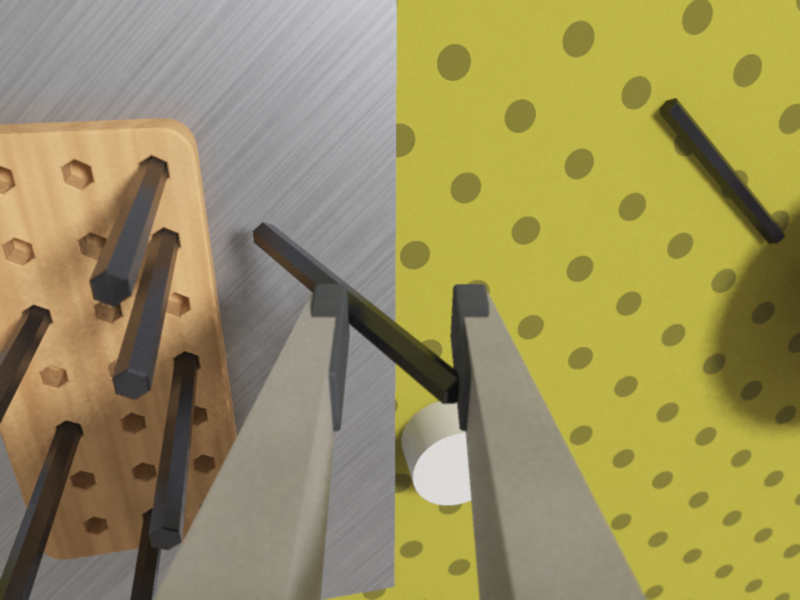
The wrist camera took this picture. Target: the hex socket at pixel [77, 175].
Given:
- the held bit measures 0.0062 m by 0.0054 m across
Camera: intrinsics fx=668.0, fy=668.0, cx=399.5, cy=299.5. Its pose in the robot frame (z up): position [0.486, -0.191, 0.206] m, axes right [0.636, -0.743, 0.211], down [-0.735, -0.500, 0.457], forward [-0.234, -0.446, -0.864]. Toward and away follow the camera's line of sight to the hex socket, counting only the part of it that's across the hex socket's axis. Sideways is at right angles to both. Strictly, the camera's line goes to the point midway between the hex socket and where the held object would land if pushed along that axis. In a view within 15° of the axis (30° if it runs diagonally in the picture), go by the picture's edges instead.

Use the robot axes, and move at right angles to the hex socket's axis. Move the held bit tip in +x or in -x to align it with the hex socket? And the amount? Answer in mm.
-x, 13.3 mm
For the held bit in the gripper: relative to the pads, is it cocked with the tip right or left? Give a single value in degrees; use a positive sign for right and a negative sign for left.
-39
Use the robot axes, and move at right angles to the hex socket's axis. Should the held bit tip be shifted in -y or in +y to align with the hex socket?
+y
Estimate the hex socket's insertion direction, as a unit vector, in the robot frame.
[0.00, 0.00, -1.00]
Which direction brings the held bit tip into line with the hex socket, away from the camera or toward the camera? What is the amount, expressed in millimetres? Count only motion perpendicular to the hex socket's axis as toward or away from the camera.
toward, 0.5 mm
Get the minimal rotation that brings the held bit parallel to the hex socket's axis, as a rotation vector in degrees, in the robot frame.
[-26, -12, 0]
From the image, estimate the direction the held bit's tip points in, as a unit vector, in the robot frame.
[-0.19, 0.43, -0.88]
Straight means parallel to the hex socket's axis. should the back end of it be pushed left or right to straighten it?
left
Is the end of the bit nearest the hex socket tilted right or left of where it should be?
left
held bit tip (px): (262, 232)
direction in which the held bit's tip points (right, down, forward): [-0.63, -0.48, 0.61]
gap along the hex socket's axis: 3.9 mm
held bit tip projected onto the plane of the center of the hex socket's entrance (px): (262, 226)
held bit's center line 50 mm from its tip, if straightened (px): (272, 341)
